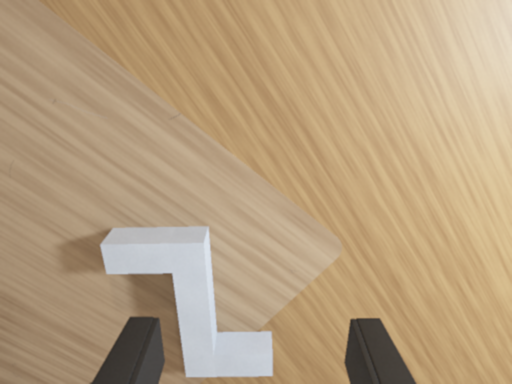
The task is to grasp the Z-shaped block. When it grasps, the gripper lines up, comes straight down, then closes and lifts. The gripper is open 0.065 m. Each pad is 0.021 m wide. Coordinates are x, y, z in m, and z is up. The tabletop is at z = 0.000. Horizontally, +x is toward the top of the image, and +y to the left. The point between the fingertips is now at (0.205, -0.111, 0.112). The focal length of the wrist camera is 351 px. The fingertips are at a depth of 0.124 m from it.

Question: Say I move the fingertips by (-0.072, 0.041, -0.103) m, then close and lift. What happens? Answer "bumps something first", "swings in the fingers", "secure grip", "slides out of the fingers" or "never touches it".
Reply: secure grip

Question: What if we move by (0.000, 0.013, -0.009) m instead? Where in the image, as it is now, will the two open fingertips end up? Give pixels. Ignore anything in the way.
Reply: (132, 320) and (305, 321)

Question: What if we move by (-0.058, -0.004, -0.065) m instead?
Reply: (206, 328) and (317, 329)
